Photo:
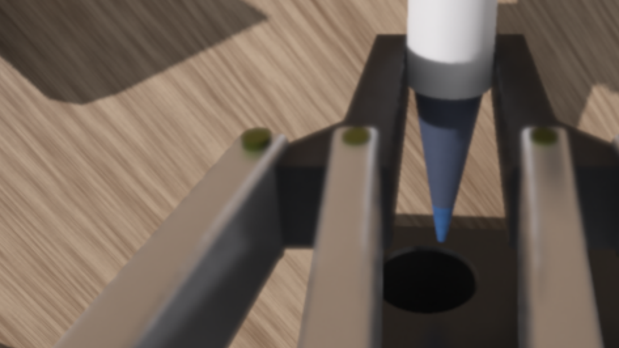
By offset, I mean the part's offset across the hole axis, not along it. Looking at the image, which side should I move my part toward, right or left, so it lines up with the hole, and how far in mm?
Left, 3.3 mm

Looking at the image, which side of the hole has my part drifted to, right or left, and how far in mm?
Right, 3.3 mm

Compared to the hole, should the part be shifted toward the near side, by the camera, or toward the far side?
Toward the far side, 2.0 mm.

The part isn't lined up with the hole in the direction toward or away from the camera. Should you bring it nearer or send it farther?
Farther
